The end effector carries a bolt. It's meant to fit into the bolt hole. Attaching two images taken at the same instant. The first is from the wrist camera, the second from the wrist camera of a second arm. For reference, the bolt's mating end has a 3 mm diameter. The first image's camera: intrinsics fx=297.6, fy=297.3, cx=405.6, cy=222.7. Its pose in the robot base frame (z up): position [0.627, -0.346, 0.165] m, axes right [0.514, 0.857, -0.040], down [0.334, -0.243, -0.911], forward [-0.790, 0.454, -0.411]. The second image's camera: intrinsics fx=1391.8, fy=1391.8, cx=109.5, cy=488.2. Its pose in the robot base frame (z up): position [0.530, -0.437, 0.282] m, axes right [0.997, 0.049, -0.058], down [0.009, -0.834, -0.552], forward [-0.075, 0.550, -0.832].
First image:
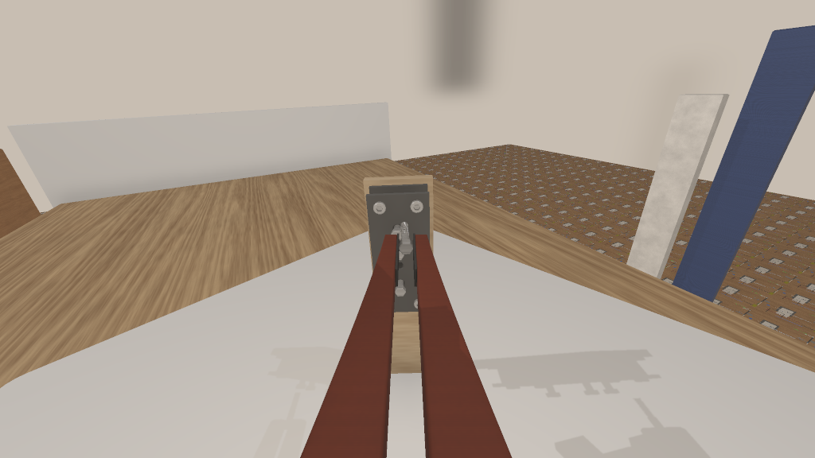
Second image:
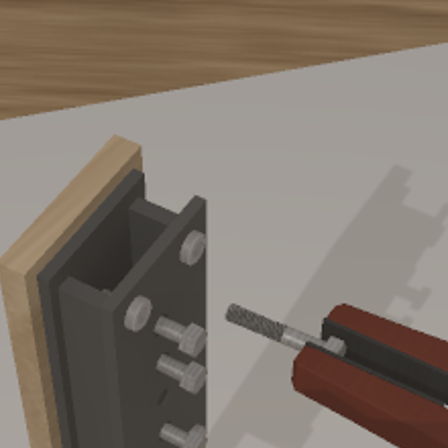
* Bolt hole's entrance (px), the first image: [399, 265]
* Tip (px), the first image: [404, 225]
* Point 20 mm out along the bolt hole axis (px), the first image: [398, 292]
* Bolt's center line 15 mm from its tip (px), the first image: [405, 242]
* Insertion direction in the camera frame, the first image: [0.00, -0.41, 0.91]
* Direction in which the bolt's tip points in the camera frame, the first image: [-0.04, -0.42, 0.91]
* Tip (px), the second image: [228, 311]
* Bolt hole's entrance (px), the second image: [163, 397]
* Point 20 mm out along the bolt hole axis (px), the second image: [263, 446]
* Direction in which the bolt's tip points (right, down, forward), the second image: [-0.85, -0.41, 0.32]
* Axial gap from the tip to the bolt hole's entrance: 11 mm
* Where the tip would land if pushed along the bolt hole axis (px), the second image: [171, 285]
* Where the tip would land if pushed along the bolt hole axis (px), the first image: [404, 214]

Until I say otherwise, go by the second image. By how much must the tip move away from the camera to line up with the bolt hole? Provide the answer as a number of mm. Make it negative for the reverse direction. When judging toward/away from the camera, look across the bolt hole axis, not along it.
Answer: 19

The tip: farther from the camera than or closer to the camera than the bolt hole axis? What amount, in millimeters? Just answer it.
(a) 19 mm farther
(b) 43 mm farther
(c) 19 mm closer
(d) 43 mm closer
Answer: c

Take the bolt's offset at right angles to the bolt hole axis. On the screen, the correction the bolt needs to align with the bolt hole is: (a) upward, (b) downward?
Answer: (b) downward

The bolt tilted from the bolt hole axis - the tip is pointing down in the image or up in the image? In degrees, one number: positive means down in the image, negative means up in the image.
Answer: 2

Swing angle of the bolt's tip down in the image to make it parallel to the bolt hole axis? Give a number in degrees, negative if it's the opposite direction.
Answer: -2
